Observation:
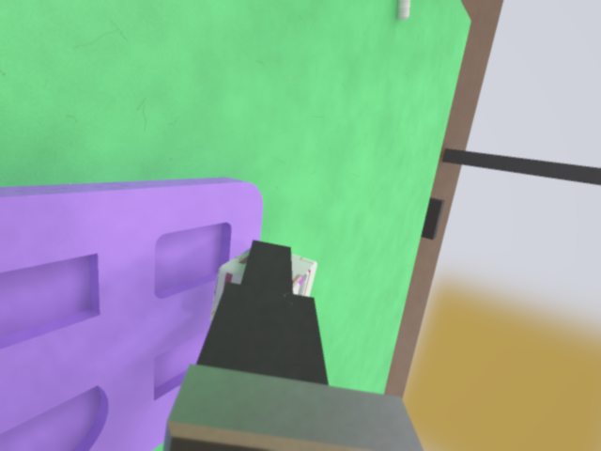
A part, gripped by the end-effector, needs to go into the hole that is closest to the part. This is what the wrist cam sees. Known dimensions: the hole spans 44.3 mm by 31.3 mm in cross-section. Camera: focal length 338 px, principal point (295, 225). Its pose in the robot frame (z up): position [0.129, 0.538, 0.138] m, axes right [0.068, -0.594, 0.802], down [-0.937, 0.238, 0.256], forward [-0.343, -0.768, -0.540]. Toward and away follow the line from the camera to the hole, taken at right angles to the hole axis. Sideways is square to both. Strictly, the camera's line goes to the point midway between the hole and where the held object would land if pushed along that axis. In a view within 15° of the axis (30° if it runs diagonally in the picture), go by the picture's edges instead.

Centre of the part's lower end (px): (236, 279)
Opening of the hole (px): (196, 258)
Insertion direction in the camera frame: [-0.80, -0.26, 0.54]
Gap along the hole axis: 24.6 mm
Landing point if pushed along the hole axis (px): (201, 262)
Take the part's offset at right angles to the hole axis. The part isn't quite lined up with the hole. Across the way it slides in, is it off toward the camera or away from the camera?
away
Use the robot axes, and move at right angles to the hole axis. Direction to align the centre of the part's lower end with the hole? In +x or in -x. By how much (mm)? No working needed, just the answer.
+x, 3.3 mm
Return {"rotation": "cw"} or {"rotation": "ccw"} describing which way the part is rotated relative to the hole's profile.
{"rotation": "cw"}
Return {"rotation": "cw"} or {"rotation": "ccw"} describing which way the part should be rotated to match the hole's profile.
{"rotation": "ccw"}
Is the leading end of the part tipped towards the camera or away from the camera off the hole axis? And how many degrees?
Towards, 18°
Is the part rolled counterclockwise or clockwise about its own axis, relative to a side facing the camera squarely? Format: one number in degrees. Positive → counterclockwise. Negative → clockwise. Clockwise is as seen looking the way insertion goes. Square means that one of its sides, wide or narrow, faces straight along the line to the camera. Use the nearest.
+29
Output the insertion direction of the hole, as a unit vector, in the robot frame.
[0.00, 0.00, -1.00]
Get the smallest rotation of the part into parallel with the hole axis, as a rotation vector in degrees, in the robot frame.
[-17, 7, 0]
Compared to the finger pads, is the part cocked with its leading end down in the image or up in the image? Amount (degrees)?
Can't tell exactly from this view: probably between 36° up and 9° down. A closer look or another angle would help.
